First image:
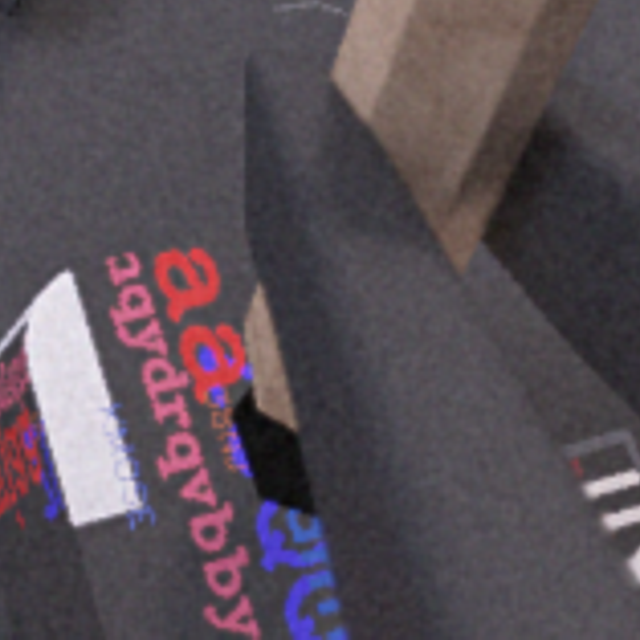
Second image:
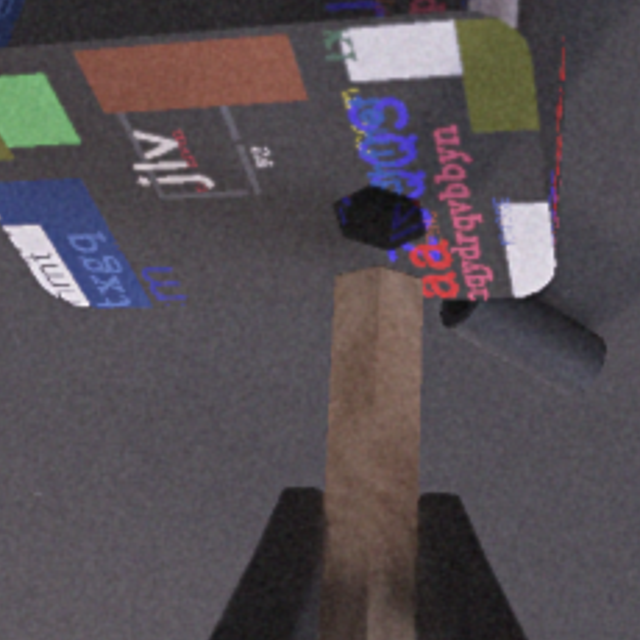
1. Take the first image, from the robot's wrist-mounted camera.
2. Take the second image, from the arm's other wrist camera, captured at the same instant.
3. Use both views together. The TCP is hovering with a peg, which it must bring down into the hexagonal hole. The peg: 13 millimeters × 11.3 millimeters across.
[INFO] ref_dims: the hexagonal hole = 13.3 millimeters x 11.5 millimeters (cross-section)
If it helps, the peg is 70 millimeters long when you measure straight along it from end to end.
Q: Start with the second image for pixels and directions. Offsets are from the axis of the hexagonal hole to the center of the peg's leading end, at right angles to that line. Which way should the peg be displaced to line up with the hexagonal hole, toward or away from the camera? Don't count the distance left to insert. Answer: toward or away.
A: toward
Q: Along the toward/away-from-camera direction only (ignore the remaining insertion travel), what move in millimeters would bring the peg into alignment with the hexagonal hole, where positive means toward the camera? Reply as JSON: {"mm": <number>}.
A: {"mm": 3.7}
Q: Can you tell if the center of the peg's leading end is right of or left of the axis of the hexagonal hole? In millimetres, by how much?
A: Right, 1.1 mm
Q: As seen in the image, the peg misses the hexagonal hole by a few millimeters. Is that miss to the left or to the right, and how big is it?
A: To the right, 1.1 mm
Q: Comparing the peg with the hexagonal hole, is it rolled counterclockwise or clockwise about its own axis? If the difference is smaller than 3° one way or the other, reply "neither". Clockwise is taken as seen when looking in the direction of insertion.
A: Clockwise
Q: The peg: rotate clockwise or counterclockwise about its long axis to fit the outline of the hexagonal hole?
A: Counterclockwise
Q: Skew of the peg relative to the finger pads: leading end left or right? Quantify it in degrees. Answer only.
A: 0°
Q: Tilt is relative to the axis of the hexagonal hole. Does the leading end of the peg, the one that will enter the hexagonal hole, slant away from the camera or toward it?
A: toward
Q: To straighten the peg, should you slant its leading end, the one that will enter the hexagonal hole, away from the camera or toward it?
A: away
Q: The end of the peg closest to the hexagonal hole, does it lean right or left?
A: It leans left.
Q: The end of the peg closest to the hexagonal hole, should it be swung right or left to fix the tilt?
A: It should be swung right.
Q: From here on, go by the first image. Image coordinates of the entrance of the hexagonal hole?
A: x=305, y=438
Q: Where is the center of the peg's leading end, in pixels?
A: x=316, y=370
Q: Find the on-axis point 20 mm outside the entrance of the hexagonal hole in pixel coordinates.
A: x=384, y=391
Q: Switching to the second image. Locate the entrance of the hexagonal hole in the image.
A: x=380, y=219
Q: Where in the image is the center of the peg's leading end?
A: x=378, y=285
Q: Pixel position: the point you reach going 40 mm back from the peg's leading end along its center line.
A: x=367, y=587
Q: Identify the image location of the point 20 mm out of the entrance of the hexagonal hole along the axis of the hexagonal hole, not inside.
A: x=361, y=344
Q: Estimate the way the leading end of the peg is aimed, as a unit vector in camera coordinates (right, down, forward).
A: [0.04, -0.95, 0.30]
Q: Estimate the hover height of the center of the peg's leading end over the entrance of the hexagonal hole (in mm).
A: 7.9 mm
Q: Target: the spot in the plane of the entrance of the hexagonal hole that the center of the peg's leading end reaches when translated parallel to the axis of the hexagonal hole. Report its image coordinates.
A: x=385, y=238
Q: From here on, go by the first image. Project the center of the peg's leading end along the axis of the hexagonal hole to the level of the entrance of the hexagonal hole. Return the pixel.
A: x=288, y=389
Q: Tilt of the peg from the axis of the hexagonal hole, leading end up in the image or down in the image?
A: Down
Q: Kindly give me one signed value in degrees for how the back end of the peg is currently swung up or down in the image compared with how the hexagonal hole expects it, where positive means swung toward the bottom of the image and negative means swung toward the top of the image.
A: -12°
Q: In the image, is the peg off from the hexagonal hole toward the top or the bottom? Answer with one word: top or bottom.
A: top
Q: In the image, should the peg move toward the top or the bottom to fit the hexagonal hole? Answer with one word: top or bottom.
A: bottom
